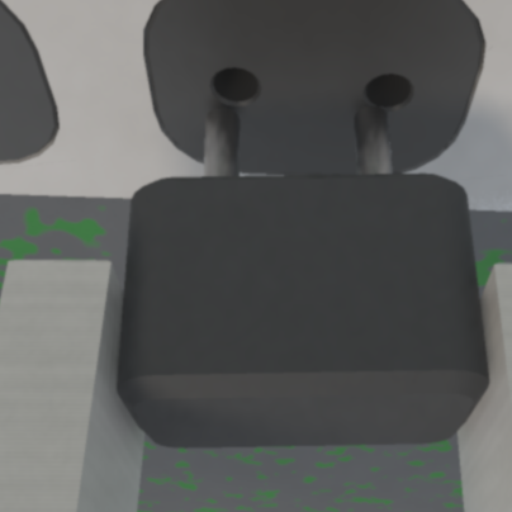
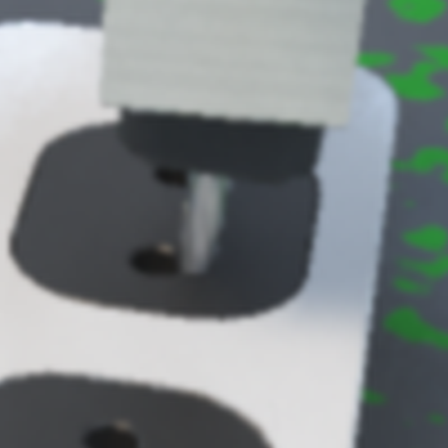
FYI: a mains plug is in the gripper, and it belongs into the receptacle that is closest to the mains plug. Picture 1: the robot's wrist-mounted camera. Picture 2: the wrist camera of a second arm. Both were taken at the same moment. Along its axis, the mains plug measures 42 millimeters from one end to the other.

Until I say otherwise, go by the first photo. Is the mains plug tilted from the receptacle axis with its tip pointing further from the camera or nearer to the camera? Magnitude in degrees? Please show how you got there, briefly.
Tip at (296, 115)
30 mm back along its center line: (301, 327)
If it were straight, that would be at (293, 320)
The difference has a component of 7.1 px further from the camera
At about 4.26 px/mm, that's 7.1 / 4.26 = 1.7 mm
Its rear end leans asin(1.7 / 30) = 3° that way, so its tip points nearer to the camera
=> nearer, 3°

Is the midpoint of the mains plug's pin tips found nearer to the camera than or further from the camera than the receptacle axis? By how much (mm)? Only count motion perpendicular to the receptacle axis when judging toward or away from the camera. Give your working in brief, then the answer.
The first photo: tip at (296, 115), receptacle at (312, 90)
The second photo: tip at (200, 223), receptacle at (167, 215)
Let g be the gap along the axis, d the offset away from the first photo's camera, and s the offset to the right in the first photo
s ≈ -1.9 mm
In the first photo it looks 3.0 mm out along the axis: 0.7 g + 0.71 d + 0.01 s = 3.0
In the second photo it looks 3.7 mm across the axis (right is positive): 1.0 d + 0.03 s = 3.7
Solving: g = 0.5 mm, d = 3.8 mm
=> further, 3.8 mm

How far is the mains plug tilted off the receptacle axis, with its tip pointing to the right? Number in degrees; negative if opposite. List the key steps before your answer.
Tip at (296, 115)
30 mm back along its center line: (301, 327)
If it were straight, that would be at (293, 320)
The difference has a component of 8.1 px to the right
At about 8.86 px/mm, that's 8.1 / 8.86 = 0.9 mm
Its rear end leans asin(0.9 / 30) = 2° that way, so its tip points to the left
=> -2

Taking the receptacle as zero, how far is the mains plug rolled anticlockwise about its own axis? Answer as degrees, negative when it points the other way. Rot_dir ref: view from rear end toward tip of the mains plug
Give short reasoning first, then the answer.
Across its tip, its midline runs from (206, 116) to (387, 114)
Matched to the receptacle, that would run from (206, 114) to (386, 116)
So it's rolled about 2° anticlockwise
=> +2

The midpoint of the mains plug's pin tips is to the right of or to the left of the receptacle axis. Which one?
left

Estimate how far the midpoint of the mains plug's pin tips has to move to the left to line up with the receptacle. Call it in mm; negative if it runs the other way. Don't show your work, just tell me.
-1.9
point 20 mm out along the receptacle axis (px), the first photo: (311, 222)
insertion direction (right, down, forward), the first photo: [0.01, -0.91, 0.42]
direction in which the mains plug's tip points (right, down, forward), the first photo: [-0.02, -0.93, 0.37]
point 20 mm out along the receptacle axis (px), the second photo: (185, 54)
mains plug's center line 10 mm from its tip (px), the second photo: (215, 143)
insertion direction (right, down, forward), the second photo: [-0.01, 0.79, 0.61]
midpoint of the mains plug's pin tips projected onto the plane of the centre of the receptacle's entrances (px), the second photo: (200, 228)
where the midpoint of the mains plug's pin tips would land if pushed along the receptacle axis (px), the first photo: (296, 112)

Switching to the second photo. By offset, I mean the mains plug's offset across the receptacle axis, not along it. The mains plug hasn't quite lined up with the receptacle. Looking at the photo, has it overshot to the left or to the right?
It has overshot to the right.

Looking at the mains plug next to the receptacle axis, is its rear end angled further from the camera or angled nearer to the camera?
further
